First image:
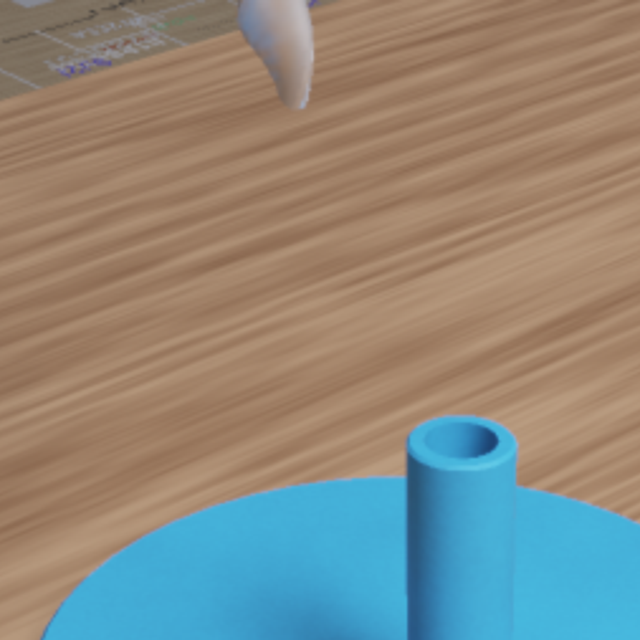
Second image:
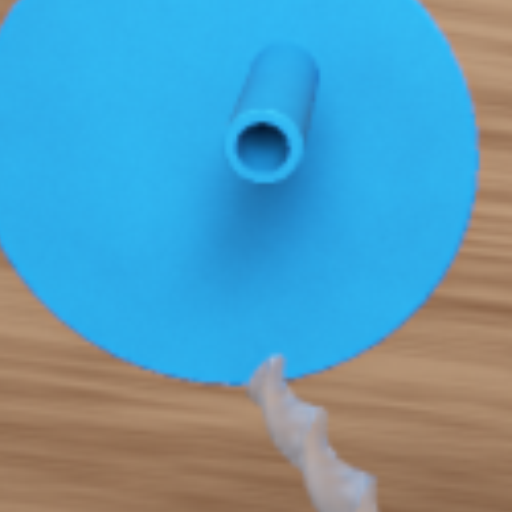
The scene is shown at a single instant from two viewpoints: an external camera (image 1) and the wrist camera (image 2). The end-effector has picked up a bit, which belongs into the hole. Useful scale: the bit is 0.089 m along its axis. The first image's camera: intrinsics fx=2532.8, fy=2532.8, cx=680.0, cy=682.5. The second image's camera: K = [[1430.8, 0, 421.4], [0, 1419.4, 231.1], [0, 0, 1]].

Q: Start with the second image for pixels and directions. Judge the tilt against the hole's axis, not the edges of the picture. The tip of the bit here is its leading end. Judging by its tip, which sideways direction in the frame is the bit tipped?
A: Left
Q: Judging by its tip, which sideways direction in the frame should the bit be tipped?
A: Right
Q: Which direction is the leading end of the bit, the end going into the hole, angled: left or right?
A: left
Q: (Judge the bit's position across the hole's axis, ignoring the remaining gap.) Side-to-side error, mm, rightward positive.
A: 8 mm
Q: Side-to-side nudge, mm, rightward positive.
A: -8 mm
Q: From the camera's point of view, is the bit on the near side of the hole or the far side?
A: The far side.
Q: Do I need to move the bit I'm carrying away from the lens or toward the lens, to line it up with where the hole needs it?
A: I need to move it toward the lens.
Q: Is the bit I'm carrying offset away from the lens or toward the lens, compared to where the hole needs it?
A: It's offset away from the lens.
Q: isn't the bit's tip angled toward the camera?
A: no
